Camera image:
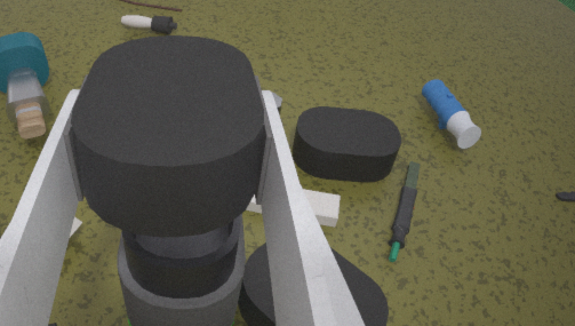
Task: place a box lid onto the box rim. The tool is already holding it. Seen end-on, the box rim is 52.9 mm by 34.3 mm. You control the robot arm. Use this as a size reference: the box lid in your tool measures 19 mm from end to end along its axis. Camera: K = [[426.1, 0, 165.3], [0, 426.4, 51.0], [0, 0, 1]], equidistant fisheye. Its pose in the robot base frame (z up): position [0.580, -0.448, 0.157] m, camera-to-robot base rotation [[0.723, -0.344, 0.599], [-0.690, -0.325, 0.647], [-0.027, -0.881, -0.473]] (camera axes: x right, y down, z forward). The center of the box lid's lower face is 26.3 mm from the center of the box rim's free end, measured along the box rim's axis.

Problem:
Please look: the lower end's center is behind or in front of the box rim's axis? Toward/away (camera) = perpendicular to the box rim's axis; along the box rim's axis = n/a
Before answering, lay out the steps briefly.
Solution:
Lower end at (171, 149), box rim at (182, 196)
Gap along the axis ≈ 26.3 mm
Pushed straight on, it lands at (172, 216)
Its miss has a component of 20.1 px toward the viewer
Scale that way ≈ 2.48 px/mm
Offset = 20.1 / 2.48 = 8.1 mm
Final answer: In front
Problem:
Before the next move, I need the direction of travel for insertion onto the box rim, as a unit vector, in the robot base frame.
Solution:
[0.00, 0.00, -1.00]
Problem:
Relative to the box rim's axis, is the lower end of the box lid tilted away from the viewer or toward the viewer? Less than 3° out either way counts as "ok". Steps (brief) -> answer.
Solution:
Lower end at (171, 149)
10 mm back along its center line: (170, 116)
If it were straight, that would be at (170, 118)
The difference has a component of 1.8 px away from the viewer
At about 2.52 px/mm, that's 1.8 / 2.52 = 0.7 mm
Its upper end leans asin(0.7 / 10) = 4° that way, so its lower end points toward the viewer
Final answer: Toward
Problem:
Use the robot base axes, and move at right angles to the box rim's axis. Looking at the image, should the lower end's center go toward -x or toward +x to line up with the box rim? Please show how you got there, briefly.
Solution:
Move to the right ≈ 3.0 mm, along [0.72, -0.70, 0.00]
Move away from the viewer ≈ 8.1 mm, along [0.70, 0.72, 0.00]
x: 3.0 × 0.72 + 8.1 × 0.7 = 7.8 mm
Final answer: +x
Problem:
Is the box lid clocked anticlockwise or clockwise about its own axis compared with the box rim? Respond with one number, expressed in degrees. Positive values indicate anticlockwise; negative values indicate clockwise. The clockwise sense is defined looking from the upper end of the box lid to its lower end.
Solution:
1
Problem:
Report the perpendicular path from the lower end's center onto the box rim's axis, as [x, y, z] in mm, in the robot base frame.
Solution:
[7.8, 3.7, 0.0]
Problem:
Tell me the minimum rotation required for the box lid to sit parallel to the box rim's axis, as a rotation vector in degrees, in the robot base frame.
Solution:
[3, -3, 0]
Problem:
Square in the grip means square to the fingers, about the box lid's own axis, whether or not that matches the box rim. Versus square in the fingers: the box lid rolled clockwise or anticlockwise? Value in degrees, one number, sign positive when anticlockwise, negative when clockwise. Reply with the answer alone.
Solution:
0
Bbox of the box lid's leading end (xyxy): [83, 92, 255, 237]
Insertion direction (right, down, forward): [0.03, 0.88, 0.47]
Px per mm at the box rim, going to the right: 3.3
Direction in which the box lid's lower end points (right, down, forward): [0.02, 0.91, 0.41]
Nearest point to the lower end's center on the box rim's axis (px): (182, 129)
